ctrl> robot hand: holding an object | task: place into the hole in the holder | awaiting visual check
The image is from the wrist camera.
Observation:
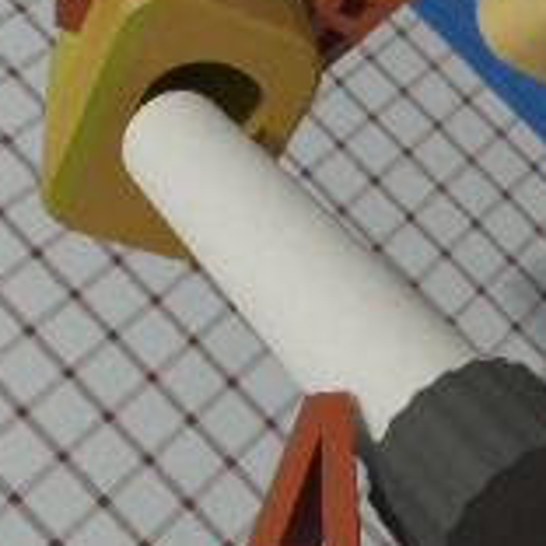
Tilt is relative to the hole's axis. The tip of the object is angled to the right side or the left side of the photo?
It is angled to the left side.

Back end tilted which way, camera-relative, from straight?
Toward the camera.

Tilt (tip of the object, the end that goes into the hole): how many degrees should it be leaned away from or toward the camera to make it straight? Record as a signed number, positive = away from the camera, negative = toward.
-8°

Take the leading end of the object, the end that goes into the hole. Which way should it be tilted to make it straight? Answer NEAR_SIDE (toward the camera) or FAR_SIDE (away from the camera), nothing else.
NEAR_SIDE

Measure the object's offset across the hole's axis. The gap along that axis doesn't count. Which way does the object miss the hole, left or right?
left

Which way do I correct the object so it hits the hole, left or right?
right
